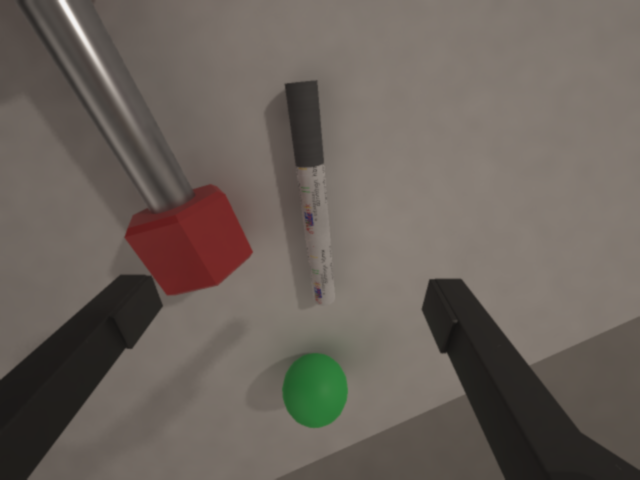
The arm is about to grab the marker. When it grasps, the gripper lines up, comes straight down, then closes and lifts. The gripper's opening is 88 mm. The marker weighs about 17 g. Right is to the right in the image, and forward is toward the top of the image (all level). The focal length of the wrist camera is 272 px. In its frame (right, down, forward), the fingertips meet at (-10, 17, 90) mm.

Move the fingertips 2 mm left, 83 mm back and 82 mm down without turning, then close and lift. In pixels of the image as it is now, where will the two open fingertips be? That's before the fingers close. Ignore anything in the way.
(247, 304) and (365, 305)

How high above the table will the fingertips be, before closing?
11 mm

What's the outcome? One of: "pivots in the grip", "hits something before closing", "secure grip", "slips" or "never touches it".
slips

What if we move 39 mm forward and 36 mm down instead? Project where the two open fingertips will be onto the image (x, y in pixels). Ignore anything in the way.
(178, 147) and (413, 149)

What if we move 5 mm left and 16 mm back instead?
(158, 324) and (402, 328)
